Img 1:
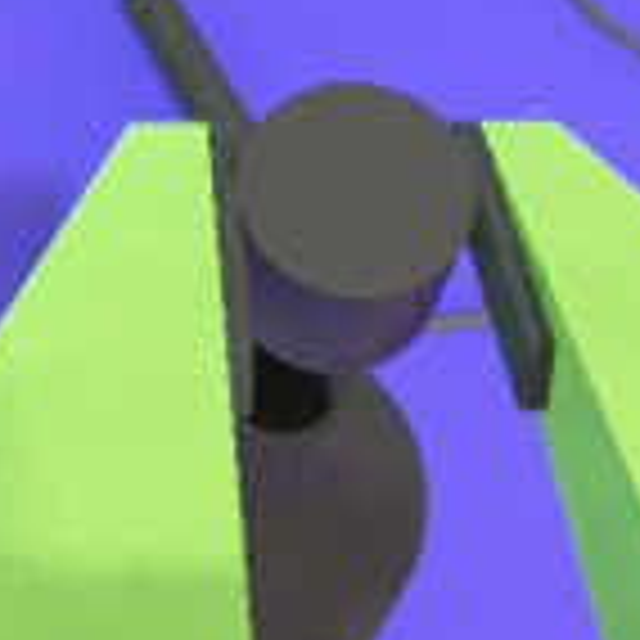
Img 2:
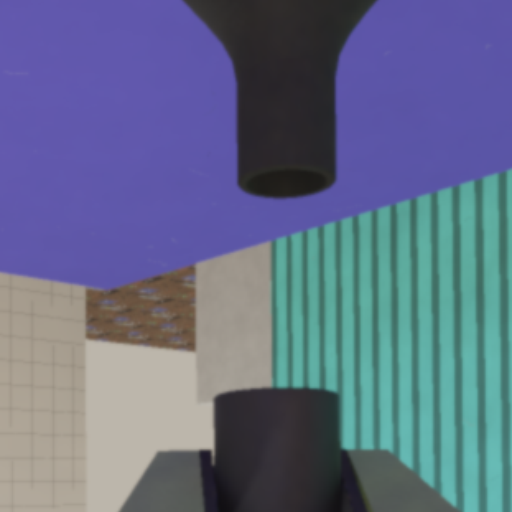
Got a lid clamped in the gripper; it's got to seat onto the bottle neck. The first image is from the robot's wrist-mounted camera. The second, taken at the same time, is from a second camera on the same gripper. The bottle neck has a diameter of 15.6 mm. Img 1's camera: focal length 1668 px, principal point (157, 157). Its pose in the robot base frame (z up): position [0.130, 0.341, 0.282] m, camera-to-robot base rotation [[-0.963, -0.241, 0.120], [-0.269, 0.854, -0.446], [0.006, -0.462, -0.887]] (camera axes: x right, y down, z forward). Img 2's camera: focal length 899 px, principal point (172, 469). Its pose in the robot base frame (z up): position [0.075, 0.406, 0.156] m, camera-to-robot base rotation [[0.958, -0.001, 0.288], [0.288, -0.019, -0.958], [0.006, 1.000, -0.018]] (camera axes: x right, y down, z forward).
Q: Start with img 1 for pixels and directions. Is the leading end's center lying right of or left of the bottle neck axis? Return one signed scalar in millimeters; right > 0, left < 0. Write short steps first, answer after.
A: Leading end at (332, 273), bottle neck at (280, 377)
Gap along the axis ≈ 33.7 mm
Pushed straight on, it lands at (302, 397)
Its miss has a component of 25.2 px right
Scale that way ≈ 9.19 px/mm
Offset = 25.2 / 9.19 = 2.7 mm
=> 2.7
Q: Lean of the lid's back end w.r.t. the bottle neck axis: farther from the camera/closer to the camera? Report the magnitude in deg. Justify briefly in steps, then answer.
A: If it were straight, the lid would be seen about 24° from end-on
It's seen about 22° from end-on
Its back end leans 24 - 22 = 2° closer to the camera, so its leading end points farther from the camera
=> 2 degrees closer
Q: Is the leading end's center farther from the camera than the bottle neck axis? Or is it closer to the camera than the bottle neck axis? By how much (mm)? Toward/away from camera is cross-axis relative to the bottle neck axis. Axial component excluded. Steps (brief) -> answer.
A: Img 1: leading end at (332, 273), bottle neck at (280, 377)
Img 2: leading end at (275, 395), bottle neck at (286, 183)
Let g be the gap along the axis, d the offset away from img 1's camera, and s the offset to the right in img 1
s ≈ 2.7 mm
In img 1 it looks 10.2 mm out along the axis: 0.35 g + 0.94 d - 0.02 s = 10.2
In img 2 it looks 31.2 mm out along the axis: 0.95 g + 0.29 d - 0.12 s = 31.2
Solving: g = 33.7 mm, d = -1.6 mm
=> 1.6 mm closer
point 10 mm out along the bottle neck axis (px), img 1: (287, 344)
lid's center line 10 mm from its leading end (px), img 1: (344, 230)
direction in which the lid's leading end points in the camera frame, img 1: [-0.01, 0.43, 0.90]
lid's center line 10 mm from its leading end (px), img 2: (276, 460)
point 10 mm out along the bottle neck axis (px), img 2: (287, 246)
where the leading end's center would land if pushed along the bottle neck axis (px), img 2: (274, 178)
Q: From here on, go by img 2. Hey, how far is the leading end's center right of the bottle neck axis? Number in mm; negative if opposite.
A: -1.9
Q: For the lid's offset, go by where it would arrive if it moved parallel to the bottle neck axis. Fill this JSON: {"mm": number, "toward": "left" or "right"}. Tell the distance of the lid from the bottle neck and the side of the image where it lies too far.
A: {"mm": 1.9, "toward": "left"}
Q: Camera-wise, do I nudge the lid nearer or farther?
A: farther
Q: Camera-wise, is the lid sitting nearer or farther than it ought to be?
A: nearer
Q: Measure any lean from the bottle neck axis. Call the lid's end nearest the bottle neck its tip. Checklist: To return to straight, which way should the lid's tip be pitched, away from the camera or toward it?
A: The tip should be pitched 2° toward the camera.
